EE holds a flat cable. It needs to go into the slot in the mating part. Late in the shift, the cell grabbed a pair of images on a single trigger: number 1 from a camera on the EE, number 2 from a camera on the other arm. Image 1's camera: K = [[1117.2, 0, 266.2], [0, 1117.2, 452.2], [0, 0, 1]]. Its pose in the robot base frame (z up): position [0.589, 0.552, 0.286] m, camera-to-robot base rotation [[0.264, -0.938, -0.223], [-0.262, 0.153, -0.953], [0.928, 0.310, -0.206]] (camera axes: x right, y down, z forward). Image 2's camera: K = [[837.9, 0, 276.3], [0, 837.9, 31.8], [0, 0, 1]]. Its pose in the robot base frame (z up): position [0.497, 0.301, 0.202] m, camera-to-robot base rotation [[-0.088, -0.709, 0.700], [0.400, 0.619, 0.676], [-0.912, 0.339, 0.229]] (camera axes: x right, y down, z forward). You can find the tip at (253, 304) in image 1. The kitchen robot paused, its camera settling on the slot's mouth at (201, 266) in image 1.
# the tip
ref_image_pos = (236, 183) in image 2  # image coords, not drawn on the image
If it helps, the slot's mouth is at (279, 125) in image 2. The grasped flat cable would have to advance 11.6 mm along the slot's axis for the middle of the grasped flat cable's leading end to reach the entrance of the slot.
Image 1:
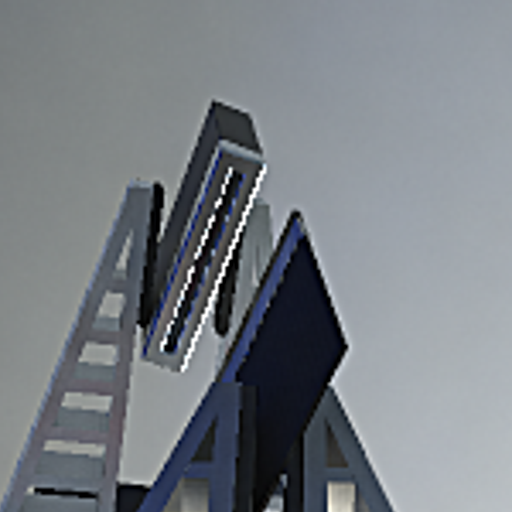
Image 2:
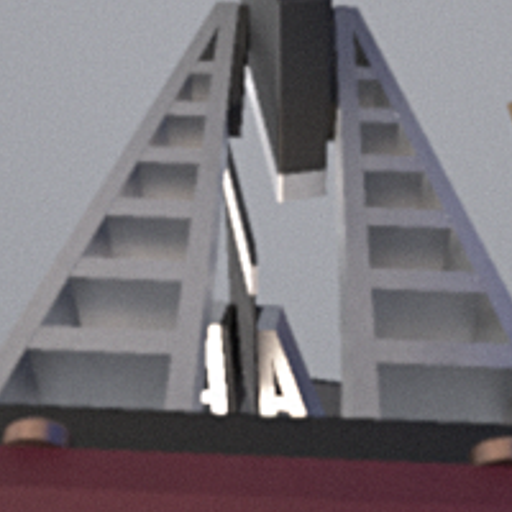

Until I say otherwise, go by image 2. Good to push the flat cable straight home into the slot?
Not yet. Move the flat cable 0.69 cm right. Then guide it straight in.

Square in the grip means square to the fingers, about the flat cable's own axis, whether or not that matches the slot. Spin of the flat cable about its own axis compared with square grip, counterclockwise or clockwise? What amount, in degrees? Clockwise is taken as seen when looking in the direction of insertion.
Clockwise, 22°

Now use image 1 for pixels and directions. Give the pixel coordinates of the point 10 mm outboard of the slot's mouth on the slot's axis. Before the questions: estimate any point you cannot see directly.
(203, 291)

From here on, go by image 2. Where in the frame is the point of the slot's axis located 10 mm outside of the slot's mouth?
(279, 175)

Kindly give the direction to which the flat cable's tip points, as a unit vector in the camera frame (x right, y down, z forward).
[0.00, -0.85, -0.52]

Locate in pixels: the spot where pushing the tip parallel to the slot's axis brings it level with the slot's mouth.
(234, 125)

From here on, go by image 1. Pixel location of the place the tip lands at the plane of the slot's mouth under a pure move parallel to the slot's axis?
(247, 275)
